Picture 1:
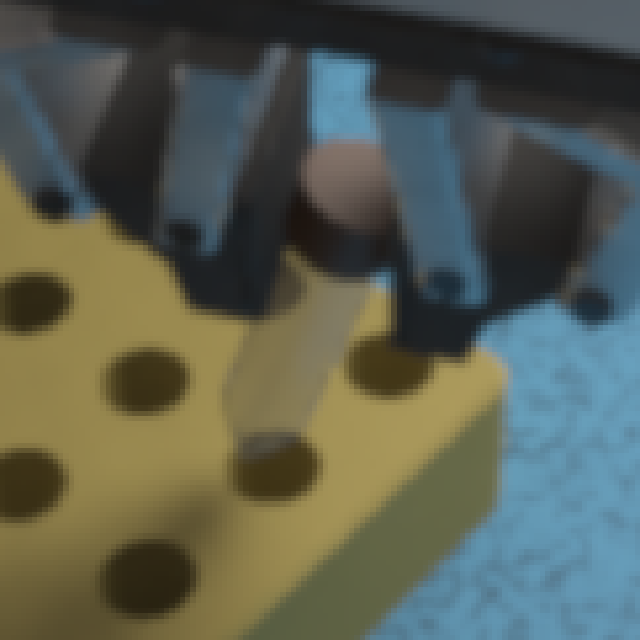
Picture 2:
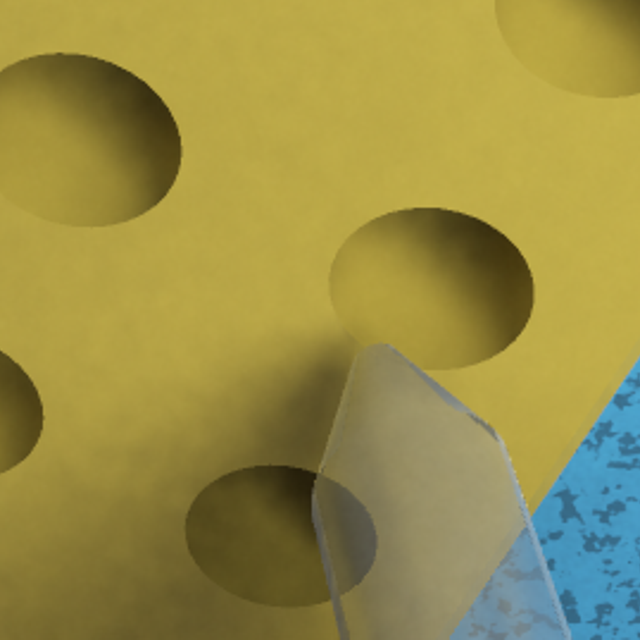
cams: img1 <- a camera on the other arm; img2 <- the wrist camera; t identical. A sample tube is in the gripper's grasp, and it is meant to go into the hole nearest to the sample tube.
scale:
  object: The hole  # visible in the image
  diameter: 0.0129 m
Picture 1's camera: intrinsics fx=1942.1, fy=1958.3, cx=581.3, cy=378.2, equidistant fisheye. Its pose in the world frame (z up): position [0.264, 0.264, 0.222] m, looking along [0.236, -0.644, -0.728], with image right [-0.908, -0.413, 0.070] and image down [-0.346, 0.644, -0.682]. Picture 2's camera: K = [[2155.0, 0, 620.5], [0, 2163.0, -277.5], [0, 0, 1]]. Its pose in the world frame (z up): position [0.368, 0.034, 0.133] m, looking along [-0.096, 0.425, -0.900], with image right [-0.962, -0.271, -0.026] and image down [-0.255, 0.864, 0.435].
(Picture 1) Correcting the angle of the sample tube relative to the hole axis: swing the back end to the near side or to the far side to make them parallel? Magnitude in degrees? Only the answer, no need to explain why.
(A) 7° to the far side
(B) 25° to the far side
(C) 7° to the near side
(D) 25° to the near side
A
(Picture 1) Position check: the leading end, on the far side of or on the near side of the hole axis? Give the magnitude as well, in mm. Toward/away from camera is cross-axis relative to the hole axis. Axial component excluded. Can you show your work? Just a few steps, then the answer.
Picture 1: leading end at (245, 450), hole at (273, 466)
Picture 2: leading end at (375, 361), hole at (431, 290)
Let g be the gap along the axis, d the offset away from picture 1's camera, and s the offset to the right in picture 1
s ≈ -3.4 mm
In picture 1 it looks 2.4 mm out along the axis: 0.65 g + 0.76 d + 0.01 s = 2.4
In picture 2 it looks 4.6 mm out along the axis: 0.66 g - 0.67 d - 0.35 s = 4.6
Solving: g = 4.5 mm, d = -0.7 mm
Answer: 0.7 mm to the near side
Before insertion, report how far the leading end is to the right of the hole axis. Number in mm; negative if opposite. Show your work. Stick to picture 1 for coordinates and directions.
Leading end at (245, 450), hole at (273, 466)
Gap along the axis ≈ 4.5 mm
Pushed straight in, it lands at (247, 473)
Its miss has a component of 25.8 px left
Scale that way ≈ 7.58 px/mm
Offset = 25.8 / 7.58 = 3.4 mm
Answer: -3.4
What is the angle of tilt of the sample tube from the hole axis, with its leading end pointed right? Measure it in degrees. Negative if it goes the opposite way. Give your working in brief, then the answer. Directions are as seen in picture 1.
Leading end at (245, 450)
50 mm back along its center line: (358, 196)
If it were straight, that would be at (222, 152)
The difference has a component of 133.0 px right
At about 9.0 px/mm, that's 133.0 / 9.0 = 14.8 mm
Its back end leans asin(14.8 / 50) = 17° that way, so its leading end points left
Answer: -17
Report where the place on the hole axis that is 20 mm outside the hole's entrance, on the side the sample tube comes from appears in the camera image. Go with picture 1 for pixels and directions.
(265, 361)
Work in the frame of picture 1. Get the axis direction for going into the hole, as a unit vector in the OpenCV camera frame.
[-0.07, 0.68, 0.73]
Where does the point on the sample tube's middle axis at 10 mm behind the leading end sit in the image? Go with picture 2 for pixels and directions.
(410, 482)
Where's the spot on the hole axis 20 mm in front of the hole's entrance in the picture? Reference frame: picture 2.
(392, 539)
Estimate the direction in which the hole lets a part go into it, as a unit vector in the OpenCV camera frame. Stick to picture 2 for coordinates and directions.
[0.03, -0.43, 0.90]
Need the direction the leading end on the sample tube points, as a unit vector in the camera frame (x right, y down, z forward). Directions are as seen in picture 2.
[-0.29, -0.43, 0.85]
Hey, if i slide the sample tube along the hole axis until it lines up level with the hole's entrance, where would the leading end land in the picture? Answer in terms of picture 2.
(385, 311)
